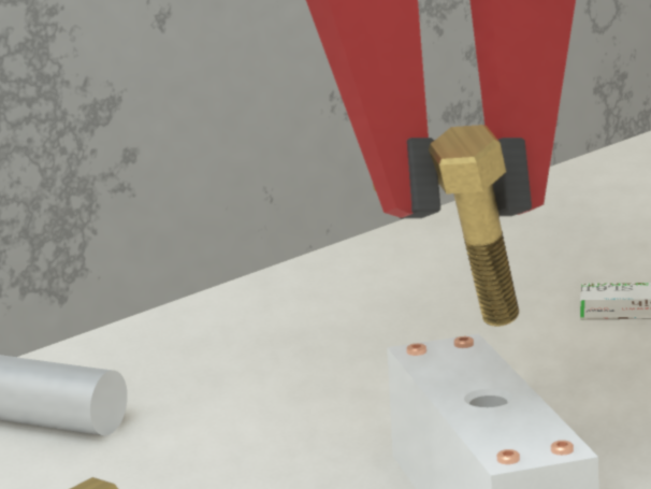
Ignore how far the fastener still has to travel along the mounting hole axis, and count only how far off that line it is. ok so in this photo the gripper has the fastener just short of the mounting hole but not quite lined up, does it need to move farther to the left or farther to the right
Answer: farther to the left
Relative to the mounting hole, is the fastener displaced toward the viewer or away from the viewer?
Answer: Toward the viewer
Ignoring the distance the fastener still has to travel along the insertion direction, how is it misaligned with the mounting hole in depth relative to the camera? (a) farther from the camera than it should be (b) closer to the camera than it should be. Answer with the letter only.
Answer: b
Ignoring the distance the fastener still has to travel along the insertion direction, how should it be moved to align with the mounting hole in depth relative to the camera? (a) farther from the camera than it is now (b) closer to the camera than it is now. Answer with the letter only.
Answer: a
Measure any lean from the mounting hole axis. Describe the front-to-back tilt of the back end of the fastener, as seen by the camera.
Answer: Leaning toward the camera
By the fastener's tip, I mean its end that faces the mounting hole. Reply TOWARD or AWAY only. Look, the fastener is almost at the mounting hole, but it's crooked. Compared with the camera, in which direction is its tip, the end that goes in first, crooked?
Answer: AWAY
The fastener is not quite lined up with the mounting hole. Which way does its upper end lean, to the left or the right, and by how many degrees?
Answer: To the left, 8°
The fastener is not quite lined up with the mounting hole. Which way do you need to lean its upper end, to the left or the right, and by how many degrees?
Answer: To the right, 8°
